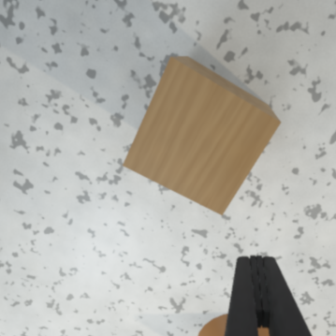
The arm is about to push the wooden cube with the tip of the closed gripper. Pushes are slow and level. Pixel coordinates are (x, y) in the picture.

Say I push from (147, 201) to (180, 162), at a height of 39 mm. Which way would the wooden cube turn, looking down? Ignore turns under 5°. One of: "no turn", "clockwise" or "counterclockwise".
no turn
